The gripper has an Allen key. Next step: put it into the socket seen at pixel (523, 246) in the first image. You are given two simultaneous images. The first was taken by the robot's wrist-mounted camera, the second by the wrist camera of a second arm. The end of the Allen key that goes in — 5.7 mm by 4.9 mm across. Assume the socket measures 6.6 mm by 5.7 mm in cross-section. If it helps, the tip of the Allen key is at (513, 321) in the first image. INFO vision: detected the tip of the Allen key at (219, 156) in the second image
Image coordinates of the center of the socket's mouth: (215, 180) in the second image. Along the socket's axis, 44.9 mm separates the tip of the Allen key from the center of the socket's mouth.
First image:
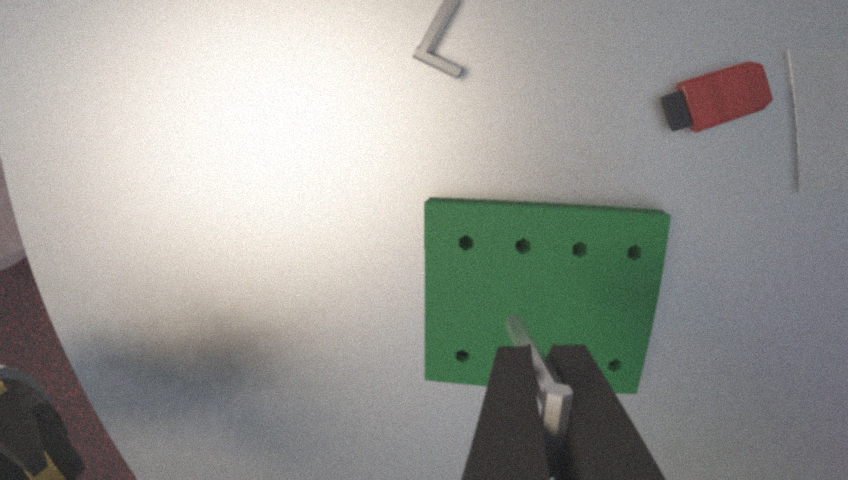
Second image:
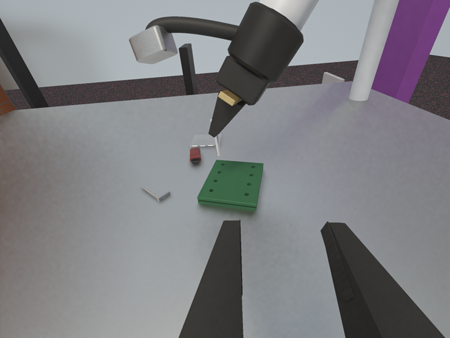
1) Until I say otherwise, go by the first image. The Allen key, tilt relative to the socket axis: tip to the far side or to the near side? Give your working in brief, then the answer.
Tip at (513, 321)
50 mm back along its center line: (559, 407)
If it were straight, that would be at (505, 433)
The difference has a component of 23.8 px to the near side
At about 4.05 px/mm, that's 23.8 / 4.05 = 5.9 mm
Its back end leans asin(5.9 / 50) = 7° that way, so its tip points to the far side
Answer: far side
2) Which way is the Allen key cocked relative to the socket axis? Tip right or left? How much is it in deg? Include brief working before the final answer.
Tip at (513, 321)
50 mm back along its center line: (559, 407)
If it were straight, that would be at (505, 433)
The difference has a component of 51.4 px right
At about 5.25 px/mm, that's 51.4 / 5.25 = 9.8 mm
Its back end leans asin(9.8 / 50) = 11° that way, so its tip points left
Answer: 11° left
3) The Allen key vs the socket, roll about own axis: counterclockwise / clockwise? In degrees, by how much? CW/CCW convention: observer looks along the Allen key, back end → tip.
0°
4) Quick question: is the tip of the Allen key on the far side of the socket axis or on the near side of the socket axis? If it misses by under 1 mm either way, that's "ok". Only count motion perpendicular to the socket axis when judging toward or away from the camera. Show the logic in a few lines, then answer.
The first image: tip at (513, 321), socket at (523, 246)
The second image: tip at (219, 156), socket at (215, 180)
Let g be the gap along the axis, d the offset away from the first image's camera, and s the offset to the right in the first image
s ≈ -2.5 mm
In the first image it looks 21.9 mm out along the axis: 0.28 g + 0.96 d + 0.03 s = 21.9
In the second image it looks 32.3 mm out along the axis: 0.79 g - 0.18 d + 0.58 s = 32.3
Solving: g = 44.9 mm, d = 9.8 mm
Answer: far side
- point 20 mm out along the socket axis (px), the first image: (523, 263)
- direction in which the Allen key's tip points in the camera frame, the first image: [0.02, -0.15, 0.99]
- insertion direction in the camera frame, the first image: [0.21, -0.26, 0.94]
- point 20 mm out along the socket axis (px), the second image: (214, 169)
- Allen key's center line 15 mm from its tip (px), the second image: (217, 145)
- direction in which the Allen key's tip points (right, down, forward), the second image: [0.14, 0.92, 0.37]
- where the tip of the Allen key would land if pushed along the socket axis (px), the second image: (221, 182)
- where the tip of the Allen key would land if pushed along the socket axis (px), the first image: (516, 270)
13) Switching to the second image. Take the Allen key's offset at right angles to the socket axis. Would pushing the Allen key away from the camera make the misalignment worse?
No
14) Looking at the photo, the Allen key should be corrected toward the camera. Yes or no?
No
